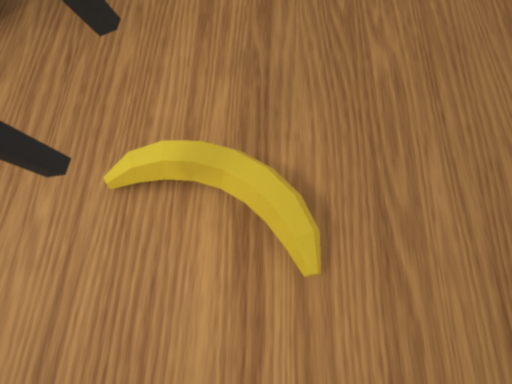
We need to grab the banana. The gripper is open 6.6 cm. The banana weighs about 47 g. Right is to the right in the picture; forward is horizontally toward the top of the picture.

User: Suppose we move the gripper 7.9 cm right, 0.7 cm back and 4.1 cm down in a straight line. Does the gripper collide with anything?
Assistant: No.
